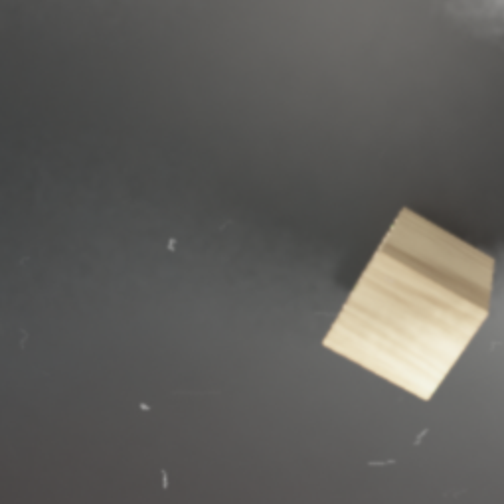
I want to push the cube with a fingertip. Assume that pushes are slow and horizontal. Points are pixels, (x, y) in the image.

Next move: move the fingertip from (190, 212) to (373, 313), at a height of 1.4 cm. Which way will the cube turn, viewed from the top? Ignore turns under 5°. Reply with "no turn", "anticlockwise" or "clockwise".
anticlockwise
